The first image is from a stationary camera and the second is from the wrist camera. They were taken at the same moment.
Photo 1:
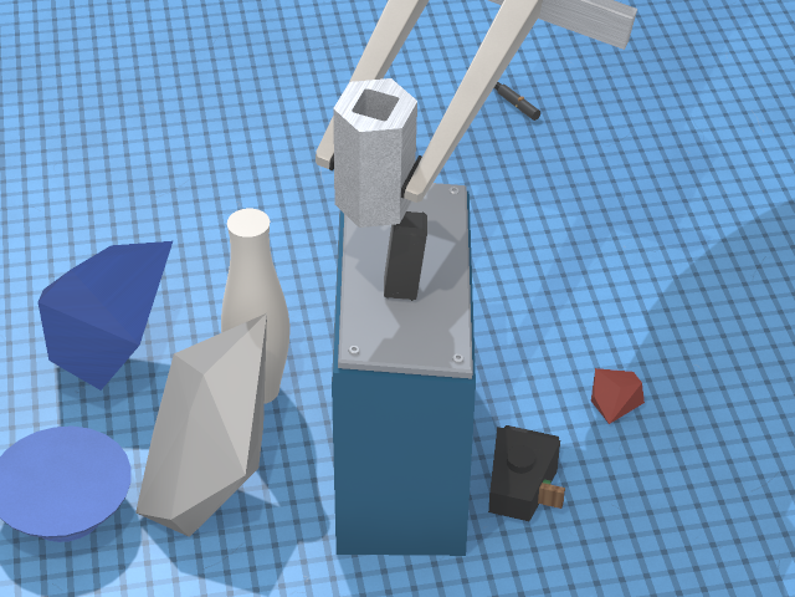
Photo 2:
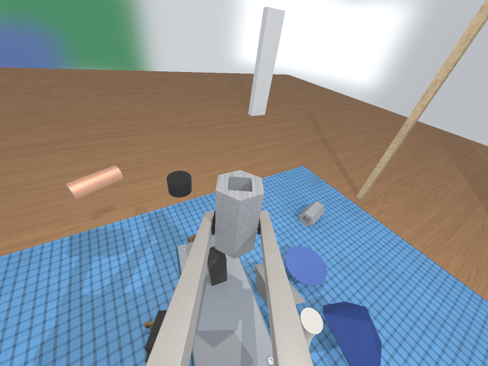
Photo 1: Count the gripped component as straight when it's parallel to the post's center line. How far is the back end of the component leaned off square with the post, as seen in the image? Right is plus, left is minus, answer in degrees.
-5°
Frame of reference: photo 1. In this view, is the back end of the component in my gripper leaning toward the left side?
Yes
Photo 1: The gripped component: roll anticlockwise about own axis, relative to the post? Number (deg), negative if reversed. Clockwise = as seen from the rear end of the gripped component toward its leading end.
-21
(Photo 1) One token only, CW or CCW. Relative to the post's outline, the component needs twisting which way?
CCW
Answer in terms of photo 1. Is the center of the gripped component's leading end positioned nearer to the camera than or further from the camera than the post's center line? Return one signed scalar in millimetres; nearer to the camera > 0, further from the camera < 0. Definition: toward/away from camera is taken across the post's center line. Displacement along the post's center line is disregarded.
1.4
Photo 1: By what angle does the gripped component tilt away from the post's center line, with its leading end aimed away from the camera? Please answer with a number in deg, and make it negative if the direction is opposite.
5
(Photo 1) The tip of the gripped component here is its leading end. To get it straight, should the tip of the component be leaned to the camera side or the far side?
Lean it 5° to the camera side.
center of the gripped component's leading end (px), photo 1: (374, 201)
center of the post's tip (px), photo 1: (410, 219)
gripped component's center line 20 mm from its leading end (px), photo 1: (374, 162)
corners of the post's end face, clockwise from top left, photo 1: (396, 208), (424, 211), (424, 230), (396, 227)
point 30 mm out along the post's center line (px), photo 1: (420, 157)
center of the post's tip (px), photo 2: (215, 252)
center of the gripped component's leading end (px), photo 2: (234, 240)
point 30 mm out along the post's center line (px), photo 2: (212, 226)
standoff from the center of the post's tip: 7.5 mm
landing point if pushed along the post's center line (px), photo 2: (234, 246)
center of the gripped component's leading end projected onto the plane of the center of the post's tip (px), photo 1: (372, 216)
